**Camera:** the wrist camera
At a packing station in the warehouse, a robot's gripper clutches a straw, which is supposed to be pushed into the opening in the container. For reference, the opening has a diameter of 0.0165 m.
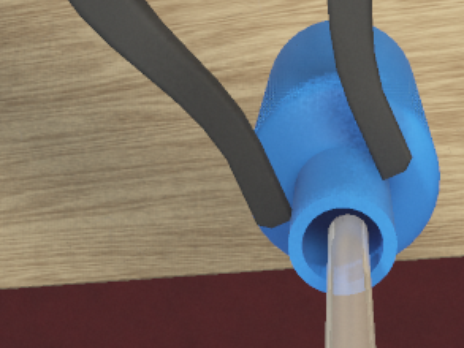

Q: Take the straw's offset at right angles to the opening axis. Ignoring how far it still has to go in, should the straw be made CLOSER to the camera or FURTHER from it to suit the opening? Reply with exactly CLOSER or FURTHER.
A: FURTHER
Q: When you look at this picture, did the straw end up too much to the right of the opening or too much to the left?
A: right
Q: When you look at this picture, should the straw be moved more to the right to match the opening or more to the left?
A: left
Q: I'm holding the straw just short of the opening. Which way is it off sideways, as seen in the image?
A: Right.
